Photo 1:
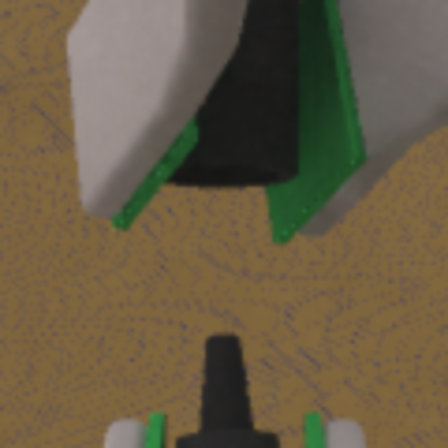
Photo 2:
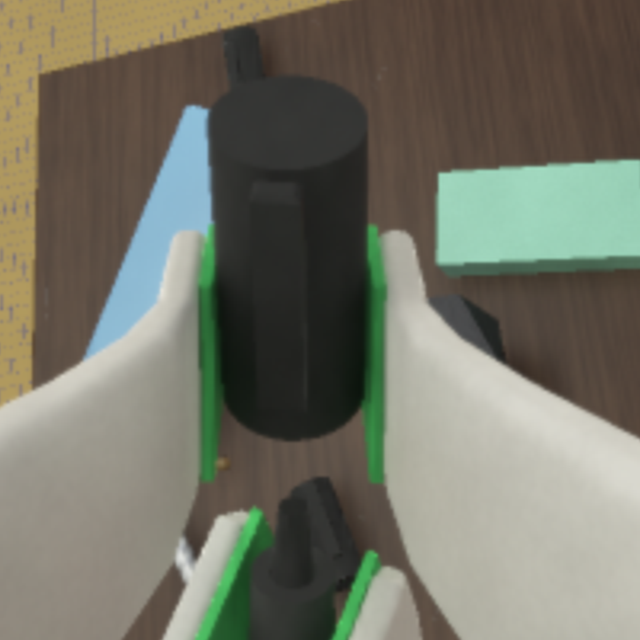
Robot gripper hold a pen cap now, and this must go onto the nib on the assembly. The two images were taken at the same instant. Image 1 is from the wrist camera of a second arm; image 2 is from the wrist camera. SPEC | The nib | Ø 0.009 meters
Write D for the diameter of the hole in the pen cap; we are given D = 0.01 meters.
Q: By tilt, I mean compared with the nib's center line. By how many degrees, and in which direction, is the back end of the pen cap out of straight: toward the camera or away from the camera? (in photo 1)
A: 8.7°, toward the camera

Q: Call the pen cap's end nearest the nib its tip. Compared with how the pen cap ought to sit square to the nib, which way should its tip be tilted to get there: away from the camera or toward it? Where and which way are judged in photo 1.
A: Toward it

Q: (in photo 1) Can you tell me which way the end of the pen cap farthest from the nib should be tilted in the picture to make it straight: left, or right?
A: Left
